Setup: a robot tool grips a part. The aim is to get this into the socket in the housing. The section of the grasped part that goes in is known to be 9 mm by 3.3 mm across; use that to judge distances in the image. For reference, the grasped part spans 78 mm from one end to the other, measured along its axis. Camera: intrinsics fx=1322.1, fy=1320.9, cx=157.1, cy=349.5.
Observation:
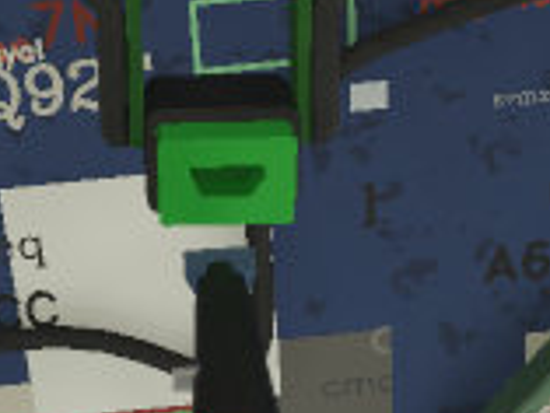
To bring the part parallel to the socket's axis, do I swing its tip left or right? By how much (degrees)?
1 degree left
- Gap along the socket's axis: 5.4 mm
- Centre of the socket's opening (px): [227, 182]
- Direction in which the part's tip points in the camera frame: [0.00, -0.43, 0.90]
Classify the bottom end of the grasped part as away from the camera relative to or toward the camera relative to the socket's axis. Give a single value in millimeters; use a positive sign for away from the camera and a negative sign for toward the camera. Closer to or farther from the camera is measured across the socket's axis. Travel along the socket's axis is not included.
8.0
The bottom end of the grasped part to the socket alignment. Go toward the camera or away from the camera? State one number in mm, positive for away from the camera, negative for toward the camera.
-8.0
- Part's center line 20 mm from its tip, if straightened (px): [230, 332]
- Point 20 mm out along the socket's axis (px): [240, 246]
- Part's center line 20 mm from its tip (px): [225, 323]
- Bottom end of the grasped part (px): [218, 259]
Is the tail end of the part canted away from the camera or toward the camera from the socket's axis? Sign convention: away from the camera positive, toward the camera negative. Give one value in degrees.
-3
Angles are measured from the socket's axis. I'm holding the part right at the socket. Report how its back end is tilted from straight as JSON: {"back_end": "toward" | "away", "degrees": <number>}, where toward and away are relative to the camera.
{"back_end": "toward", "degrees": 3}
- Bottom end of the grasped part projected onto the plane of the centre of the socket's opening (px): [215, 242]
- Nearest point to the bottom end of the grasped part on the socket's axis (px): [230, 198]
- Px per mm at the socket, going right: 7.7
